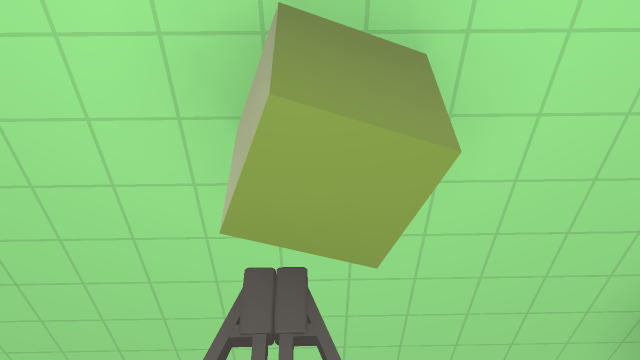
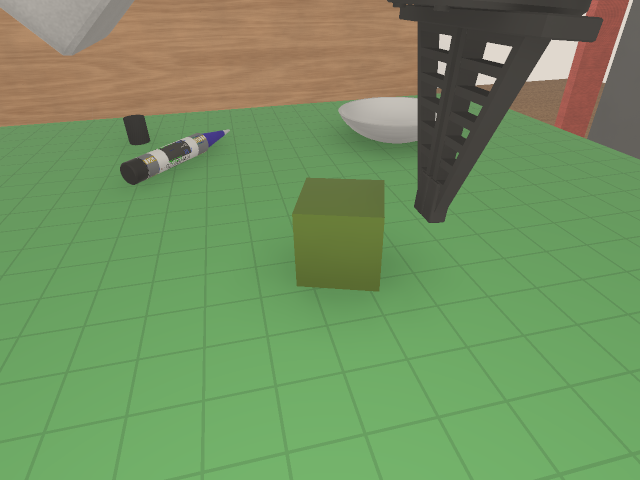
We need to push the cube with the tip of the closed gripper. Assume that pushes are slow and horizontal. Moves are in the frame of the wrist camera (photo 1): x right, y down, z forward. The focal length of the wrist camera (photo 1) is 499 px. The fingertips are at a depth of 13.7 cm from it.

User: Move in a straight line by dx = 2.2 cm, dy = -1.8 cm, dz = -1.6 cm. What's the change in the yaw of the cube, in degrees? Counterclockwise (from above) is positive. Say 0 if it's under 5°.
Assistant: 26

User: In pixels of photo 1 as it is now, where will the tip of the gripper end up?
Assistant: (361, 211)

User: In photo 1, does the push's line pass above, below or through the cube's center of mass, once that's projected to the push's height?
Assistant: Below it

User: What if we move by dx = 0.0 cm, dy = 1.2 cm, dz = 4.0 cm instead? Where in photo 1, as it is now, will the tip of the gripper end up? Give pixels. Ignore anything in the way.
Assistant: (286, 286)
